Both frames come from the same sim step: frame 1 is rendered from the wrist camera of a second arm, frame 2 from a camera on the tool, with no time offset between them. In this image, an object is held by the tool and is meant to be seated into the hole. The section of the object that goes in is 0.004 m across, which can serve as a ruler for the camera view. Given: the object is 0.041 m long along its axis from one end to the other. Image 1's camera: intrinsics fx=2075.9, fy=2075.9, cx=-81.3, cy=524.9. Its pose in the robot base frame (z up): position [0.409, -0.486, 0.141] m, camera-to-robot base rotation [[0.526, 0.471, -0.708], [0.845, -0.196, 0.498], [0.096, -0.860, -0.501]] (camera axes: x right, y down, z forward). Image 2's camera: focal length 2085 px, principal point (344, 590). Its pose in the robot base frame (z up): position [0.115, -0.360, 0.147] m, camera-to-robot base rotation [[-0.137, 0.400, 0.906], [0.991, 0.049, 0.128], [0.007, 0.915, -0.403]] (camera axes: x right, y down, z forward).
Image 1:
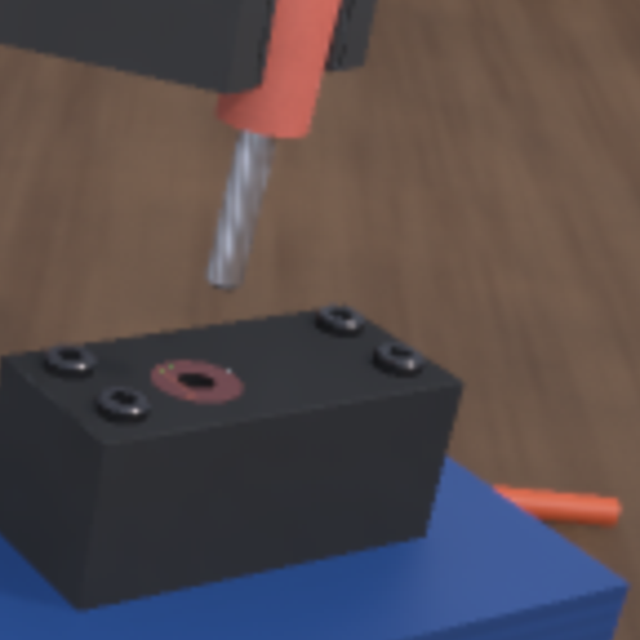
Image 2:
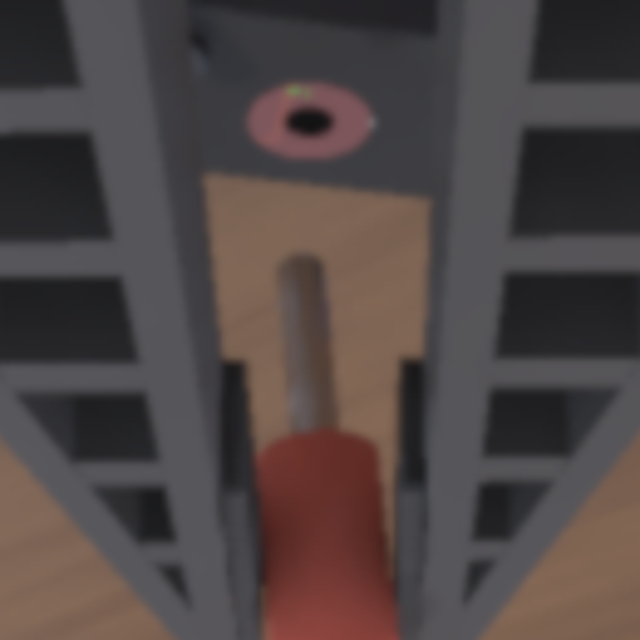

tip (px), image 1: (223, 285)
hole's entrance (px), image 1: (196, 381)
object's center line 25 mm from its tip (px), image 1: (277, 55)
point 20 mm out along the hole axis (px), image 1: (227, 211)
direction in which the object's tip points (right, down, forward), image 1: [-0.15, 0.88, 0.45]
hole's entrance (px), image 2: (309, 121)
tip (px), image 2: (300, 262)
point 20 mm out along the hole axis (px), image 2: (309, 330)
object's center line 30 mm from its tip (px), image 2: (330, 600)
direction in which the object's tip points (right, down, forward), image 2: [-0.08, -0.91, 0.40]
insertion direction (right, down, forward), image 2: [-0.01, -0.92, 0.40]
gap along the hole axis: 12.5 mm
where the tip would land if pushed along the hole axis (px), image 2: (300, 135)
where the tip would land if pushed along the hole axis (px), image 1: (203, 389)
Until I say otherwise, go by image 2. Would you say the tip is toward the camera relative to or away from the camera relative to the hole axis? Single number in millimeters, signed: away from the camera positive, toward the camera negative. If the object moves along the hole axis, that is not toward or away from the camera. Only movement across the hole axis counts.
1.9
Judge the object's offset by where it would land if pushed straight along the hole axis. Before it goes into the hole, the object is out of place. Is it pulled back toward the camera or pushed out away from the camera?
Pushed out
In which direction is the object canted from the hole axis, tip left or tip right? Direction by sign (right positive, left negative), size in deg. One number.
-4.4
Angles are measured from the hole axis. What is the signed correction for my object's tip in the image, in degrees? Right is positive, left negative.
4.4°
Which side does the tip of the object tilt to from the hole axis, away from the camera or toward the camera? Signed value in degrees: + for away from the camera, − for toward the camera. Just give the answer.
0.2
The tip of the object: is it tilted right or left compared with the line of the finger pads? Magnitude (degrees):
left, 4.4°
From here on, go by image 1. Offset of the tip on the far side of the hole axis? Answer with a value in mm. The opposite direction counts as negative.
-1.8
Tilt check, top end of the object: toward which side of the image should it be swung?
Left
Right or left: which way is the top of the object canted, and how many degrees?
Right, 2.7 degrees
